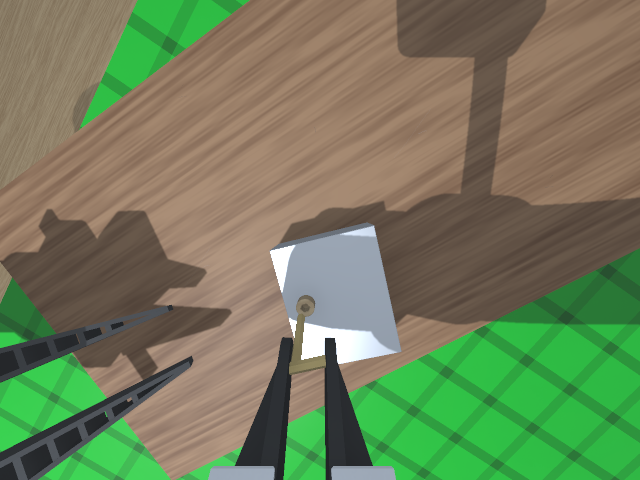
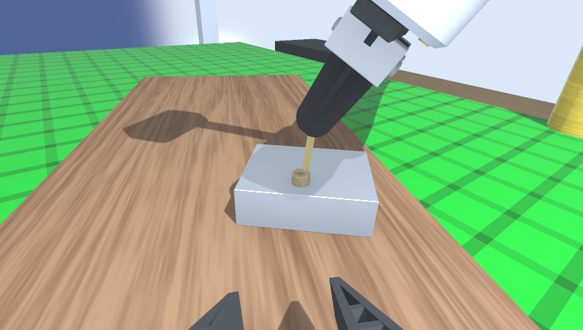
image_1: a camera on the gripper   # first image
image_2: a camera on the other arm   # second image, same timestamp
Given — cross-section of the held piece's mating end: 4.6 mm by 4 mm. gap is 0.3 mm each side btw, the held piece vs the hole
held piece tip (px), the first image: [301, 316]
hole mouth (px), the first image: [305, 308]
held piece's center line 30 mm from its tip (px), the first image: [296, 356]
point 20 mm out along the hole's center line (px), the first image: [300, 326]
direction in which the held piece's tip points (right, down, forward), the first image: [-0.01, -0.23, 0.97]
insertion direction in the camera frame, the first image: [0.04, -0.14, 0.99]
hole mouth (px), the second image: [301, 172]
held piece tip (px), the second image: [305, 168]
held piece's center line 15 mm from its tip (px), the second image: [309, 144]
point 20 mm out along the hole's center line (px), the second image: [302, 140]
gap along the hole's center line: 4.2 mm
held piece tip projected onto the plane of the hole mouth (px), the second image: [305, 175]
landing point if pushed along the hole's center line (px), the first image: [302, 313]

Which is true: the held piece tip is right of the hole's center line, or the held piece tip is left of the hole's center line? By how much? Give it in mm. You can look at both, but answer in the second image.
right, 2.4 mm

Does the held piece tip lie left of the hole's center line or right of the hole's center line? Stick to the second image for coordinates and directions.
right

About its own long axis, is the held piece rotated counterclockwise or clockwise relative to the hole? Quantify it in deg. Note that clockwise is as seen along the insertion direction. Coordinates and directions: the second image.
Unclear from this view: probably between 11 degrees clockwise and 18 degrees counterclockwise. I'd look again from closer, or from another side.

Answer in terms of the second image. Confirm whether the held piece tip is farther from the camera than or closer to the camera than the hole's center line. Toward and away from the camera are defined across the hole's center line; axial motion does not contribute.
closer

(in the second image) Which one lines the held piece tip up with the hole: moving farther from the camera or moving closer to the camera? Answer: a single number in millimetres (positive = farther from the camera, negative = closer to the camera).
2.6

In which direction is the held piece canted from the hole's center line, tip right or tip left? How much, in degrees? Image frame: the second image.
left, 6 degrees

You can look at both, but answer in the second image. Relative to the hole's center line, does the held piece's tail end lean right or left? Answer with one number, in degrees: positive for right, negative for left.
6

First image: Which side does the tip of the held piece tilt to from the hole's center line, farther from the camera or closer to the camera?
closer
